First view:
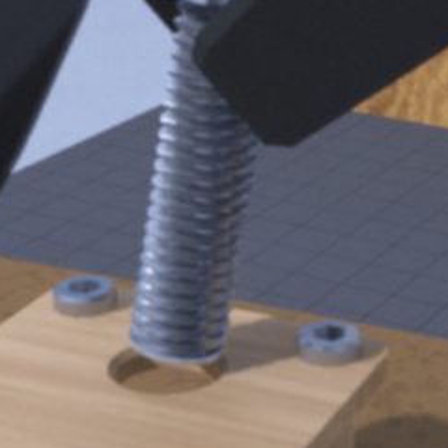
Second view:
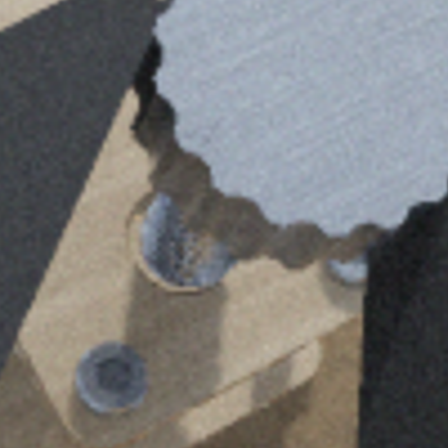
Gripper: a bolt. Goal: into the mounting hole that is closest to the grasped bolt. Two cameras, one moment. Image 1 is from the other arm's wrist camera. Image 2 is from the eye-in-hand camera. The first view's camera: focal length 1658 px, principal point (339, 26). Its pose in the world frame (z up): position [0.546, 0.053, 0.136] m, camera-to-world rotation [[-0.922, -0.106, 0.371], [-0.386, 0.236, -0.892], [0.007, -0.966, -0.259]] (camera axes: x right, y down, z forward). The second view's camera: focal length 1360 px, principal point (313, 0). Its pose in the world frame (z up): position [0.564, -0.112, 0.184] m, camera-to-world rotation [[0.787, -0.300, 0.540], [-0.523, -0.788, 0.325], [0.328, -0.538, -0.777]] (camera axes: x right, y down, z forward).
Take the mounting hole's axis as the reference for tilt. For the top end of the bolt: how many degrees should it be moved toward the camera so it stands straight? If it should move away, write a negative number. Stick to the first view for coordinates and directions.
+1.9°
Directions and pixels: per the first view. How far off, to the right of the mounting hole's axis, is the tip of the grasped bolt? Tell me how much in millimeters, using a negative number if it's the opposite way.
0.9
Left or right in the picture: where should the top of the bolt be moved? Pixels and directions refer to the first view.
Left
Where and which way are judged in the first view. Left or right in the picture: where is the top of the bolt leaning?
Right
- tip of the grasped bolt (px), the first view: (176, 346)
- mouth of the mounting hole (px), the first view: (167, 366)
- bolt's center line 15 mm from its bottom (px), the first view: (198, 204)
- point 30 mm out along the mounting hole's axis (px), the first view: (161, 78)
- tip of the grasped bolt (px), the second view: (187, 242)
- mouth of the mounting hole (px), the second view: (183, 239)
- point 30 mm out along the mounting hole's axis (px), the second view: (274, 94)
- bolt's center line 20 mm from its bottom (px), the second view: (234, 182)
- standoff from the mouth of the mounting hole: 1.8 mm
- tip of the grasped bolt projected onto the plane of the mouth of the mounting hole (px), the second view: (182, 249)
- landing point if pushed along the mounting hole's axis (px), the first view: (177, 363)
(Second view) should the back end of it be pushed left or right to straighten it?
right
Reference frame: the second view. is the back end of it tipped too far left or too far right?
left
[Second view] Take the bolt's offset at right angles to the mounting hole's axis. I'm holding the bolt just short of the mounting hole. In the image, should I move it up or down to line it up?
up
